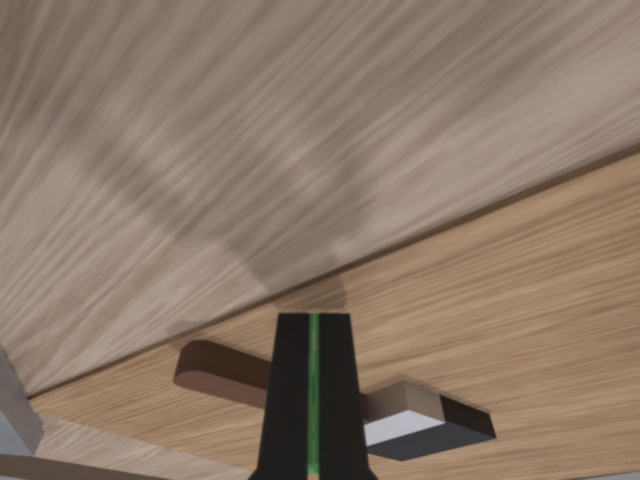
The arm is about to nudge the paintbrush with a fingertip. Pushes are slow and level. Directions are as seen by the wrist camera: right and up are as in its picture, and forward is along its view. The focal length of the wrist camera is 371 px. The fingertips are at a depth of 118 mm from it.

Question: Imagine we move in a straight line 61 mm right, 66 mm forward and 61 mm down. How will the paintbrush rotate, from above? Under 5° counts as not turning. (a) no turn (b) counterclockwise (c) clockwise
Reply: c

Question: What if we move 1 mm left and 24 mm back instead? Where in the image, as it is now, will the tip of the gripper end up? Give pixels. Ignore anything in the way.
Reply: [309, 341]

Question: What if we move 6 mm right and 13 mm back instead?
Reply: [334, 330]

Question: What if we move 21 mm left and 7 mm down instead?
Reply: [247, 343]
